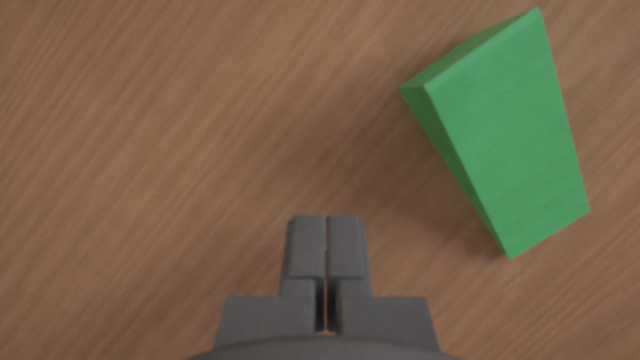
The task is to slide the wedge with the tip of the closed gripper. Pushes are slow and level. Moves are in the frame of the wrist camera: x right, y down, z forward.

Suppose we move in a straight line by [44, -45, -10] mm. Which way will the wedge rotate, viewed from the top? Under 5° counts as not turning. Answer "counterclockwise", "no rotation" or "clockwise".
clockwise
